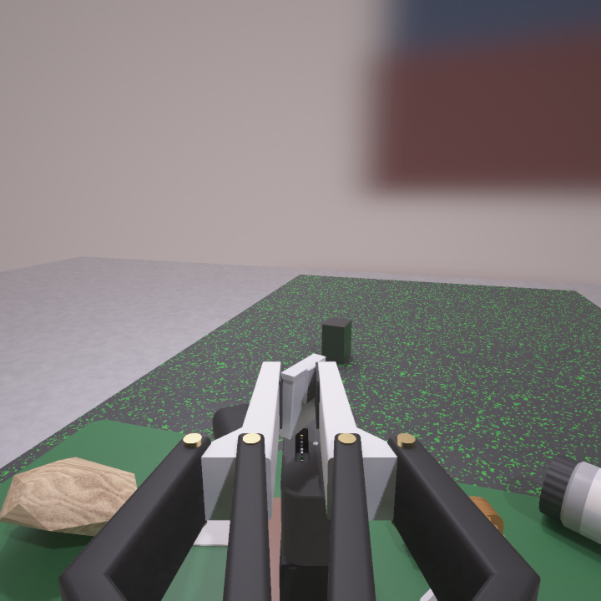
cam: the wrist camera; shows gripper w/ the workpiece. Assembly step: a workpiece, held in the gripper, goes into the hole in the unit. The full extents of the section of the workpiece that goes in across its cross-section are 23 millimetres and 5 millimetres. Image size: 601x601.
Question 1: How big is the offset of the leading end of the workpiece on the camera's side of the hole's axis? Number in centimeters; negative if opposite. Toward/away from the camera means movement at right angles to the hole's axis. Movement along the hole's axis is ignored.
0.50
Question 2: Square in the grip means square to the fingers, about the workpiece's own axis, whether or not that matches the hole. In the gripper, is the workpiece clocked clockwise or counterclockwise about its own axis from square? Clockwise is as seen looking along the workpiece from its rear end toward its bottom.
Clockwise
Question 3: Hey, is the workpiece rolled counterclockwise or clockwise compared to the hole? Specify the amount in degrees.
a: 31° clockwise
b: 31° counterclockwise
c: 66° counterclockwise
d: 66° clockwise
a
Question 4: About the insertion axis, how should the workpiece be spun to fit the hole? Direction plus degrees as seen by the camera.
CCW 31°
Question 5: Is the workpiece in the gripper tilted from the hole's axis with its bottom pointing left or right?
Left
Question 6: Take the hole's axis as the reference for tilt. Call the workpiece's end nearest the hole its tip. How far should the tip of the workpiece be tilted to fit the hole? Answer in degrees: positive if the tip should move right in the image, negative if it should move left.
+4°
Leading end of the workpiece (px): (299, 424)
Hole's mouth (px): (301, 444)
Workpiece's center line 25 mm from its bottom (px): (304, 366)
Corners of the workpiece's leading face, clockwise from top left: (278, 435), (308, 411), (319, 415), (289, 440)
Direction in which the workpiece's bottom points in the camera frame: [-0.07, 0.97, 0.24]
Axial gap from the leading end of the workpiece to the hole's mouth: 1.19 cm
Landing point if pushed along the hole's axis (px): (299, 451)
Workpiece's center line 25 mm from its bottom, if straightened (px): (300, 366)
